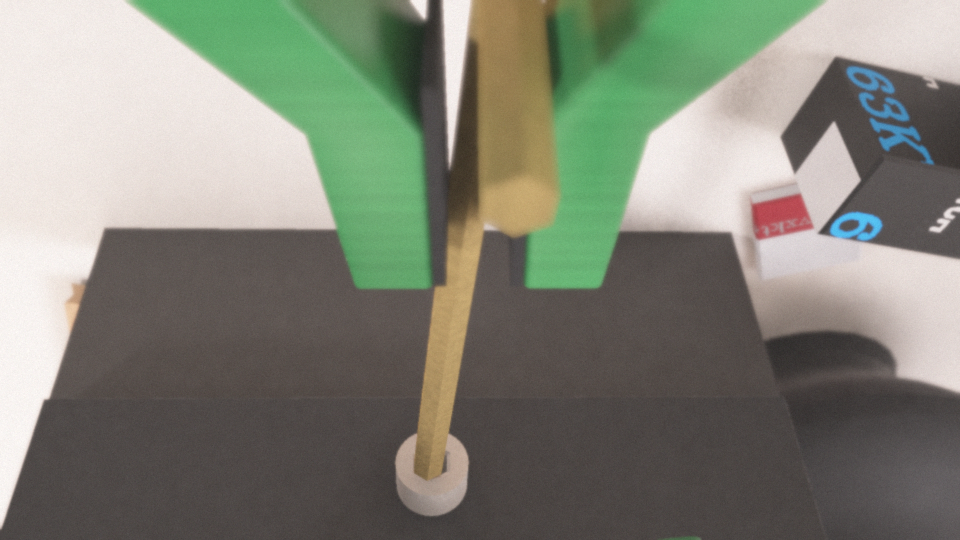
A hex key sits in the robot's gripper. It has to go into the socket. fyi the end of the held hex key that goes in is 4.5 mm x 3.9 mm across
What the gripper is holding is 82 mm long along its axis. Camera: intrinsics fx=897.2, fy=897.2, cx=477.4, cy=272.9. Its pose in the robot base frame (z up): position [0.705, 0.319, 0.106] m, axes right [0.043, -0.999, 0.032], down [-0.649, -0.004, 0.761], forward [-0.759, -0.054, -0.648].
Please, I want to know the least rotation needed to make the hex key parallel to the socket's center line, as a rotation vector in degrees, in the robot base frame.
[0, 0, 4]

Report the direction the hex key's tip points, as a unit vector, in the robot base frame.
[-1.00, 0.07, 0.00]

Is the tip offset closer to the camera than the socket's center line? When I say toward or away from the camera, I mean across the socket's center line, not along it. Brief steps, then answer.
Tip at [427, 467], socket at [432, 462]
Gap along the axis ≈ 2.0 mm
Pushed straight in, it lands at [427, 474]
Its miss has a component of 12.2 px closer to the camera
Scale that way ≈ 6.33 px/mm
Offset = 12.2 / 6.33 = 1.9 mm
=> yes

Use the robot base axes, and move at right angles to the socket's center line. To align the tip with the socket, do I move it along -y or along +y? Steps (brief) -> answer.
Move right ≈ 0.6 mm, along [0.00, -1.00, 0.00]
Move farther from the camera ≈ 1.9 mm, along [0.00, 0.00, -1.00]
y: 0.6 × -1.0 + 1.9 × 0.0 = -0.6 mm
=> -y

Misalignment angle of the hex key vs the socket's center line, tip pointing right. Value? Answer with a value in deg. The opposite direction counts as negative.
-4

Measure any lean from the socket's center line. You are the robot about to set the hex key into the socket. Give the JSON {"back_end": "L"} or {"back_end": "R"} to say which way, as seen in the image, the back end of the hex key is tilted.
{"back_end": "R"}

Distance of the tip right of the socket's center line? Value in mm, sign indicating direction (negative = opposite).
-0.6

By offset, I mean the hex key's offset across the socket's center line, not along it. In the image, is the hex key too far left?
Yes

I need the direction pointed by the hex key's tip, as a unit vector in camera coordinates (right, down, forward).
[-0.11, 0.65, 0.75]

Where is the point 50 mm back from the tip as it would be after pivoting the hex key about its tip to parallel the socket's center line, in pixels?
[427, 219]
